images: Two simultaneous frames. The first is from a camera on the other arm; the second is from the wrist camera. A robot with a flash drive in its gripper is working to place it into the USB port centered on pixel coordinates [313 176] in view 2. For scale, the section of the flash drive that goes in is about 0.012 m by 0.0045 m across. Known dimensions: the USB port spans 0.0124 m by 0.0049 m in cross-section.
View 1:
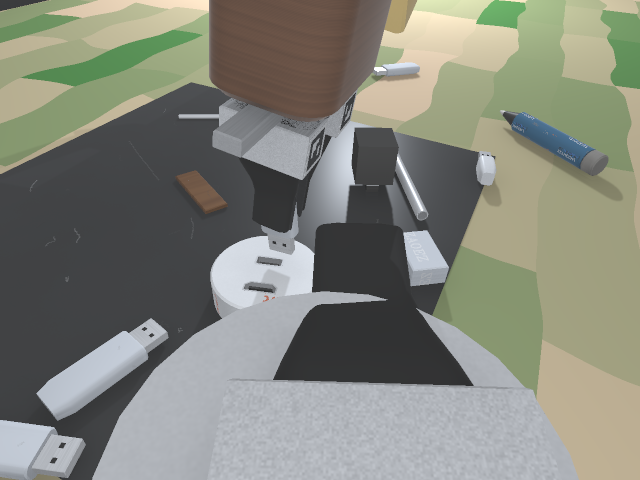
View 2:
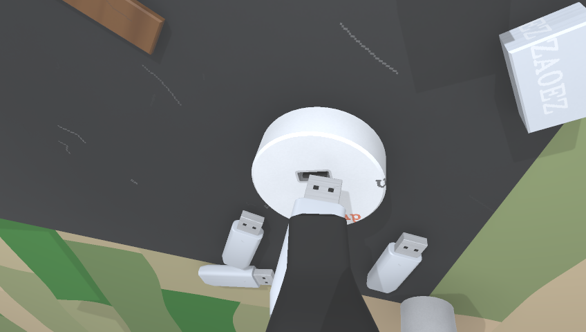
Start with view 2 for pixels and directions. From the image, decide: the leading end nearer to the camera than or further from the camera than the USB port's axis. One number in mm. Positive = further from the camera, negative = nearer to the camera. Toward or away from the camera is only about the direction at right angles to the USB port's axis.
-4.9
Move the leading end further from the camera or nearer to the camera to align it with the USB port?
Further
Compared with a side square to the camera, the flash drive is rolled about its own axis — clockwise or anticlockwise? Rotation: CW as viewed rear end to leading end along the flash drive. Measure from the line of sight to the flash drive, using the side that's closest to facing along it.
Anticlockwise
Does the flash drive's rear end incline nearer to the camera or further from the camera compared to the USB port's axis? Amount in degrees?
Further, 4 deg
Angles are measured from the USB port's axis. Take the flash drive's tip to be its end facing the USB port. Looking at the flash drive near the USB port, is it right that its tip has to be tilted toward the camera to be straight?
No
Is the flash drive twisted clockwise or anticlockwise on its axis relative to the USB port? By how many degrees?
Clockwise, 13 deg
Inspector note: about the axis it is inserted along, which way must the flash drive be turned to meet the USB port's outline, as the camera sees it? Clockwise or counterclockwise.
counterclockwise
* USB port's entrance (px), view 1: (269, 261)
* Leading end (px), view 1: (282, 249)
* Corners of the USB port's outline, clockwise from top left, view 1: (258, 256), (282, 259), (280, 266), (255, 263)
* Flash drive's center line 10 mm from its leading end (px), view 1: (280, 234)
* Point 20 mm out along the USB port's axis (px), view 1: (267, 229)
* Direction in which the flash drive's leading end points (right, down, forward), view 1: [0.03, 0.74, 0.67]
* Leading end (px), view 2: (325, 180)
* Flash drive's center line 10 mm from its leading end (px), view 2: (321, 202)
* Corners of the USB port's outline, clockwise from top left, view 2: (297, 172), (328, 171), (330, 180), (299, 181)
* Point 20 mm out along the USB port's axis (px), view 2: (305, 217)
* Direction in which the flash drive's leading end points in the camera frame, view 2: [0.22, -0.72, 0.66]
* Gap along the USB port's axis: 5.9 mm
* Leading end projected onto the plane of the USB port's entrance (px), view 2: (327, 169)
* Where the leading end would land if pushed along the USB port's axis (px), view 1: (282, 258)
